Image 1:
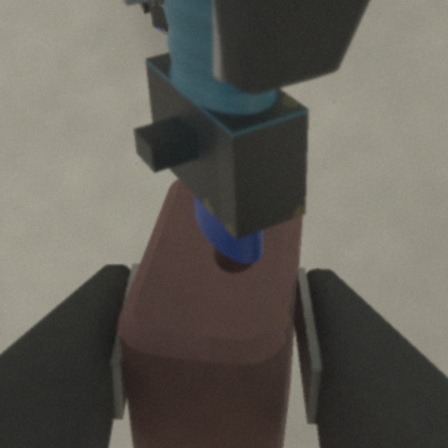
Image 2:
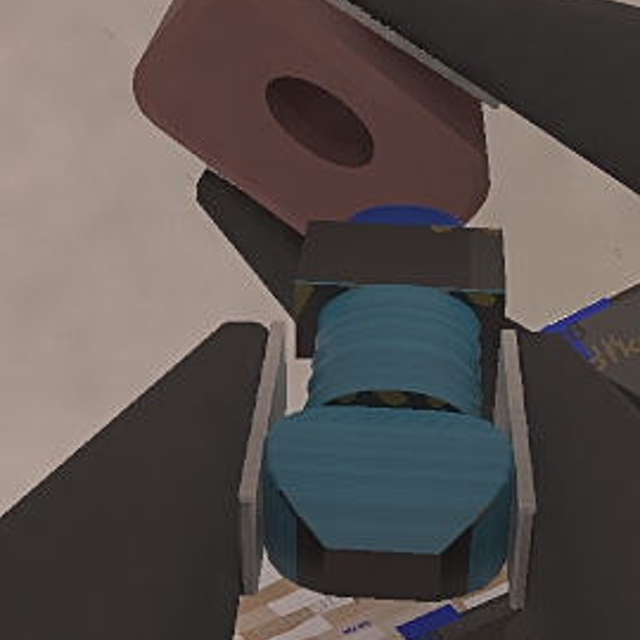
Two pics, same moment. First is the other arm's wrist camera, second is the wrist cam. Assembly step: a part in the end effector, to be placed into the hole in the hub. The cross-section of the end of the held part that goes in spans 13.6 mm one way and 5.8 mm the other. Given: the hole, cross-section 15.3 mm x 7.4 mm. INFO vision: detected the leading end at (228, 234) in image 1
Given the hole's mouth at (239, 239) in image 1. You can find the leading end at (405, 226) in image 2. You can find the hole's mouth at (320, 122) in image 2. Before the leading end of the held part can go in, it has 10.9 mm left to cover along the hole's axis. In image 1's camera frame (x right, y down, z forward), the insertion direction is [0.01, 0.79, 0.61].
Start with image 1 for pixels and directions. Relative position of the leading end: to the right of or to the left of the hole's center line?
Left
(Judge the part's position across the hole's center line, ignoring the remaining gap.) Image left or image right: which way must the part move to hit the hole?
Image right
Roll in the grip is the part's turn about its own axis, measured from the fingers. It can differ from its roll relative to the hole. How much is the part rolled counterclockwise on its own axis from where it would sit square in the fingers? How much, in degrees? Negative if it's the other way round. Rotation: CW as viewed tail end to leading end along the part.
0
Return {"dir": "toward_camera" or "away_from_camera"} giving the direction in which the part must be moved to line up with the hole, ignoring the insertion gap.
{"dir": "away_from_camera"}
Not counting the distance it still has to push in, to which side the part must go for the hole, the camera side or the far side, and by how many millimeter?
To the far side, 13 mm.
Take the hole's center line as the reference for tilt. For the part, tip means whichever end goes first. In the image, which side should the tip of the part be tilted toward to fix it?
Left
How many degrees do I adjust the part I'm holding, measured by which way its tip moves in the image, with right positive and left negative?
-2°
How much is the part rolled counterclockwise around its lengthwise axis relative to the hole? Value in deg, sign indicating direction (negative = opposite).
38
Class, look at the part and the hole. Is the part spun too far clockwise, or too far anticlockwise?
anticlockwise
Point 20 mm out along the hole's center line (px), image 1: (240, 119)
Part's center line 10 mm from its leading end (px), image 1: (225, 166)
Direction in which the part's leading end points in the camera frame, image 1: [0.05, 0.79, 0.61]
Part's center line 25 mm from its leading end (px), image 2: (397, 350)
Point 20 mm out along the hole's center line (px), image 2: (307, 196)
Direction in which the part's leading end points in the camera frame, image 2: [0.07, -0.49, 0.87]
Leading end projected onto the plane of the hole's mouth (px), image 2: (406, 185)
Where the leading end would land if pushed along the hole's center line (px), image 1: (228, 298)
